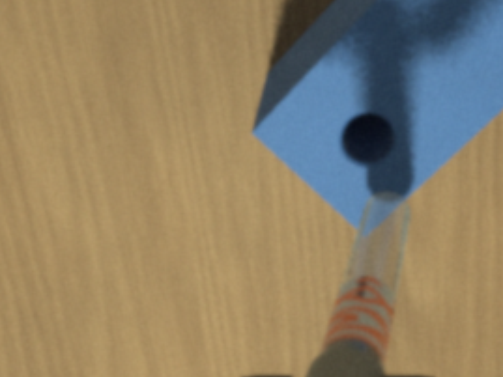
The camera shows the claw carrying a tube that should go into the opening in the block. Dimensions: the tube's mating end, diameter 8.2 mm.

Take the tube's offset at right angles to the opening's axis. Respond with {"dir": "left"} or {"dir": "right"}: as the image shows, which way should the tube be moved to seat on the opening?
{"dir": "left"}
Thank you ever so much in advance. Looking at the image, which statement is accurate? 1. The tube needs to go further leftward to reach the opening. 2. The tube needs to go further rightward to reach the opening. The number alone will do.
1
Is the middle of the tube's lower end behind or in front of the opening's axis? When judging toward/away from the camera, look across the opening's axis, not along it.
Behind
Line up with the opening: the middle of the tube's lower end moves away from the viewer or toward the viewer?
Toward
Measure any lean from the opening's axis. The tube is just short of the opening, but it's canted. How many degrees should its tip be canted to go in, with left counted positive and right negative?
+7°
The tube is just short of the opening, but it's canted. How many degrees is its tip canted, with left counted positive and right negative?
-7°
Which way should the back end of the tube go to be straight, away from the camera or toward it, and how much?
Away from the camera, 2 degrees.
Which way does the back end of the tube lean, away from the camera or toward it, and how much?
Toward the camera, 2 degrees.
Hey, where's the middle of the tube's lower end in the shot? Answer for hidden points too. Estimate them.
[387, 212]
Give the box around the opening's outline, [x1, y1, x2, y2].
[342, 114, 393, 164]
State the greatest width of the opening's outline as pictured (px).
52
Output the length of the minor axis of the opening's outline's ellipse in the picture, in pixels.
50
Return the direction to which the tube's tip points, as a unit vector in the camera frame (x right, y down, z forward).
[0.13, -0.51, 0.85]
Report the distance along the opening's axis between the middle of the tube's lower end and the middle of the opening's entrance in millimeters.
7 mm
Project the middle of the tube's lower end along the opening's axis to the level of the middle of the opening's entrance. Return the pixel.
[385, 196]
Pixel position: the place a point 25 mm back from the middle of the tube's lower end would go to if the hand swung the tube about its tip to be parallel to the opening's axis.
[395, 276]
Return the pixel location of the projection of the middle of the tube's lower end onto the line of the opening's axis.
[369, 153]
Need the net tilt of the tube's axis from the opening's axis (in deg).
8
